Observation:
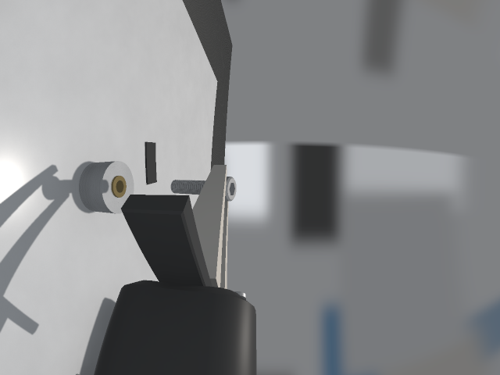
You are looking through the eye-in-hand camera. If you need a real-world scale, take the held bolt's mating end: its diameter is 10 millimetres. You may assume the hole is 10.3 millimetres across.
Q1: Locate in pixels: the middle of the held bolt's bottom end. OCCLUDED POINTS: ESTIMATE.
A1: (174, 186)

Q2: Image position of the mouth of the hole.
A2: (120, 186)

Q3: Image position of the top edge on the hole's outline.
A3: (120, 180)

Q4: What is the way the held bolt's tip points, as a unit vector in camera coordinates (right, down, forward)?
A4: [-0.95, -0.03, 0.32]

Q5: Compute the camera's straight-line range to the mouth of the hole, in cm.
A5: 18.8 cm

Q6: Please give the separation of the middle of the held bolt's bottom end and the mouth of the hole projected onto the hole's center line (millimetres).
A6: 53 mm

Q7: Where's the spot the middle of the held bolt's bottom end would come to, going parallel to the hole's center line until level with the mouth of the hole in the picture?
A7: (119, 185)

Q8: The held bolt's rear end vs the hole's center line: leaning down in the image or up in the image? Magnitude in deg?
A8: down, 2°

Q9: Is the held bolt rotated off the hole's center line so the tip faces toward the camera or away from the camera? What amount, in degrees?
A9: away, 13°

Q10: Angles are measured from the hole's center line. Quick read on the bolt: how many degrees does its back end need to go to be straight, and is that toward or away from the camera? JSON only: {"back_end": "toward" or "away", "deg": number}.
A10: {"back_end": "away", "deg": 13}

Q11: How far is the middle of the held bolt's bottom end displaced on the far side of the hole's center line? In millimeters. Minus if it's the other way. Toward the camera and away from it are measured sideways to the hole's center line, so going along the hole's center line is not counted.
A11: 0
